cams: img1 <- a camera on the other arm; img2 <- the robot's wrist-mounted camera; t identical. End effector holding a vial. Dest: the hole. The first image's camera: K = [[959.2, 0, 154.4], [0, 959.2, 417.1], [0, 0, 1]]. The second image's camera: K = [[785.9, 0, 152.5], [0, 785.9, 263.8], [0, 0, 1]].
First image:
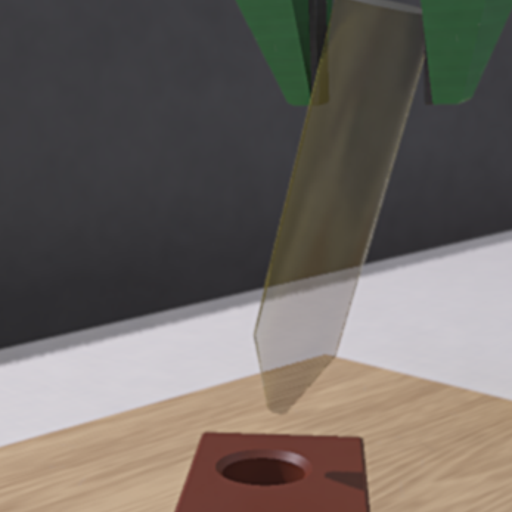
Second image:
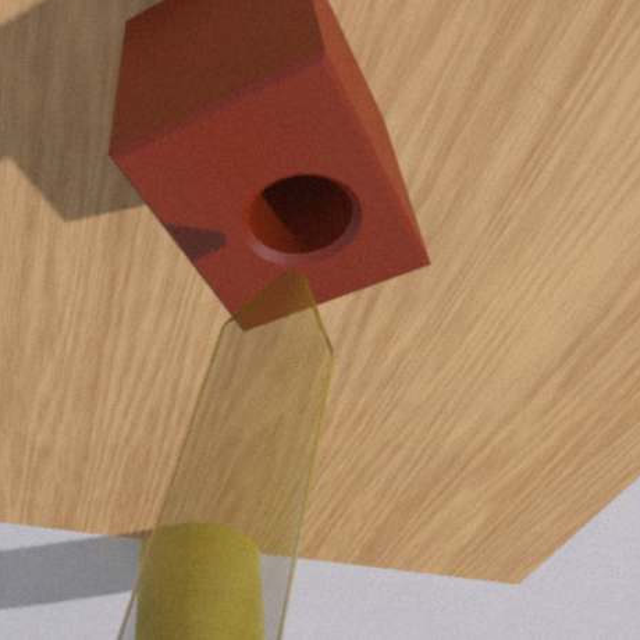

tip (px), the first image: (277, 409)
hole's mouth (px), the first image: (263, 466)
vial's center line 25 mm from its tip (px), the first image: (298, 328)
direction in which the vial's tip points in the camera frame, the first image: [-0.17, 0.86, 0.48]
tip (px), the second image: (293, 280)
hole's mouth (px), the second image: (301, 221)
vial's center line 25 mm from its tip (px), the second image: (271, 366)
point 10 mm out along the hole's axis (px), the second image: (305, 250)
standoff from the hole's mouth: 0.0176 m
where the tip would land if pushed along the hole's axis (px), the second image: (286, 227)
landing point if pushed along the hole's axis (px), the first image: (276, 467)
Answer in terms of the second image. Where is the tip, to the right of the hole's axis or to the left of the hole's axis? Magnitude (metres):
0.0035 m left
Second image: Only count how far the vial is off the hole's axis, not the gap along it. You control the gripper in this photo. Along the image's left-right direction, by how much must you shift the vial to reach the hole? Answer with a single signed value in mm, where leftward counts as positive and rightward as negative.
-3.5 mm
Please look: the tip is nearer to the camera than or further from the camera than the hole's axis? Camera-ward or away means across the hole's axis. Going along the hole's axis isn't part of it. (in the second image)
further
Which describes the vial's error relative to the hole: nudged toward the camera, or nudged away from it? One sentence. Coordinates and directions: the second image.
It's nudged away from the camera.
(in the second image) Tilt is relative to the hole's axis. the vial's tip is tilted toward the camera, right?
no
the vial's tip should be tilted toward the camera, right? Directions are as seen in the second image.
yes
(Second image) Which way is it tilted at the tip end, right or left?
right
